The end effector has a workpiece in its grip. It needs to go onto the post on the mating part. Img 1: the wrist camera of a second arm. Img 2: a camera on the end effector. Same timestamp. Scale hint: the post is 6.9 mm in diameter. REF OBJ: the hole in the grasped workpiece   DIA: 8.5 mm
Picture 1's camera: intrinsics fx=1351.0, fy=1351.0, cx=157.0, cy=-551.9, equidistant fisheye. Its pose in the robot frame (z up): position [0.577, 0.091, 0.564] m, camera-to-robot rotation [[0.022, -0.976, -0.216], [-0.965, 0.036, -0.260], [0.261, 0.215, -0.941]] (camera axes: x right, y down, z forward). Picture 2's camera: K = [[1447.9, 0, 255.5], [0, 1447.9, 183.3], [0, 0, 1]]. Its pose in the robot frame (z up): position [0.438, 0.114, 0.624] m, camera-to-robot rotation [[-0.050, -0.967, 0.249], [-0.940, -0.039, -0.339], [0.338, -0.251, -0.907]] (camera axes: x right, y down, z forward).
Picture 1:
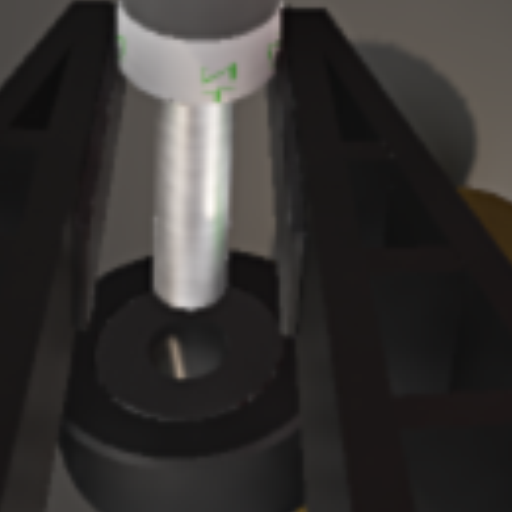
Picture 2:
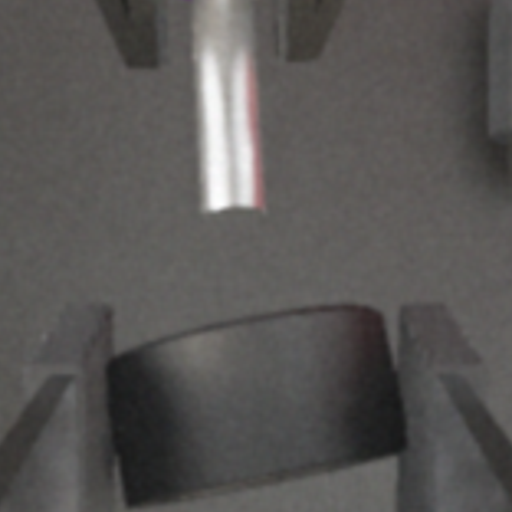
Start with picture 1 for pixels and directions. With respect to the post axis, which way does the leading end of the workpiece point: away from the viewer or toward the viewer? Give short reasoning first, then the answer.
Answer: Leading end at (188, 347)
10 mm back along its center line: (199, 401)
If it were straight, that would be at (185, 404)
The difference has a component of 2.5 px away from the viewer
At about 6.7 px/mm, that's 2.5 / 6.7 = 0.4 mm
Its tail end leans asin(0.4 / 10) = 2° that way, so its leading end points toward the viewer
Answer: toward
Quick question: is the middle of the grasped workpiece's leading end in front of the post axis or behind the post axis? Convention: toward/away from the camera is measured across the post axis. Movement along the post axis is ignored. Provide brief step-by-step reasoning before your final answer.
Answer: Picture 1: leading end at (188, 347), post at (189, 283)
Picture 2: leading end at (241, 338), post at (234, 214)
Let g be the gap along the axis, d the offset away from picture 1's camera, and s the offset to the right in picture 1
s ≈ 0.1 mm
In picture 1 it looks 7.0 mm out along the axis: 0.7 g - 0.72 d = 7.0
In picture 2 it looks 13.7 mm out along the axis: 0.97 g + 0.26 d + 0.01 s = 13.7
Solving: g = 13.3 mm, d = 3.2 mm
Answer: behind
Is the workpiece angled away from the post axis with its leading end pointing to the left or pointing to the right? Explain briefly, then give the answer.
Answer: Leading end at (188, 347)
10 mm back along its center line: (199, 401)
If it were straight, that would be at (185, 404)
The difference has a component of 13.1 px to the right
At about 9.38 px/mm, that's 13.1 / 9.38 = 1.4 mm
Its tail end leans asin(1.4 / 10) = 8° that way, so its leading end points to the left
Answer: left
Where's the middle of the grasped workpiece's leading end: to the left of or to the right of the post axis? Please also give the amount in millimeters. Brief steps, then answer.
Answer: Leading end at (188, 347), post at (189, 283)
Gap along the axis ≈ 13.3 mm
Pushed straight on, it lands at (191, 261)
Its miss has a component of 1.2 px to the right
Scale that way ≈ 10.41 px/mm
Offset = 1.2 / 10.41 = 0.1 mm
Answer: right, 0.1 mm
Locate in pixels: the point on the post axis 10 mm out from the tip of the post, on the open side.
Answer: (187, 348)
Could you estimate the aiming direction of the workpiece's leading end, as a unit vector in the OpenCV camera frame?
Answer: [-0.13, -0.97, -0.21]
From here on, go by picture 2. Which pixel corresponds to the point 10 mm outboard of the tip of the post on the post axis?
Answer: (239, 302)
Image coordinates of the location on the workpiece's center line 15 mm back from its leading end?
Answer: (268, 475)
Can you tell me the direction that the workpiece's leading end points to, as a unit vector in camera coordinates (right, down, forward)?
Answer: [-0.20, -0.95, 0.24]
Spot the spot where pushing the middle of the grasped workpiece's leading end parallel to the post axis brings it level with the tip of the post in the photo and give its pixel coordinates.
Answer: (234, 221)
